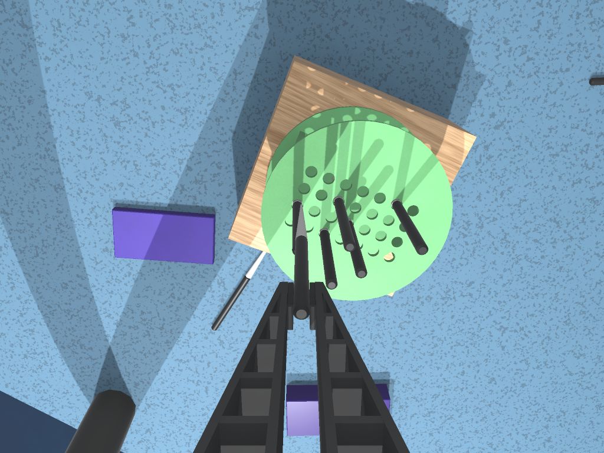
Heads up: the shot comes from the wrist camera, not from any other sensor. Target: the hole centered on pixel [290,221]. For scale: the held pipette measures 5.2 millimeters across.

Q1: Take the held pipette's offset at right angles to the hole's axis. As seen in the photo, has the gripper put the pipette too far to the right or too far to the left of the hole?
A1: It has put it too far to the right.
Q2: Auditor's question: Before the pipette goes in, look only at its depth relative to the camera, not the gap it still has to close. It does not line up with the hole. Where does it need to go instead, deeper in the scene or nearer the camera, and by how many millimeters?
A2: Deeper in the scene, 14.8 mm
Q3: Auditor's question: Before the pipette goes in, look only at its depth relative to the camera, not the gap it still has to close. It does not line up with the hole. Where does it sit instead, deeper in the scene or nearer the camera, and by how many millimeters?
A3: Nearer the camera, 14.8 mm
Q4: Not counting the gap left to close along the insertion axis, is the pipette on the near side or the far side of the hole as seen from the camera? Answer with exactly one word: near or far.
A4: near
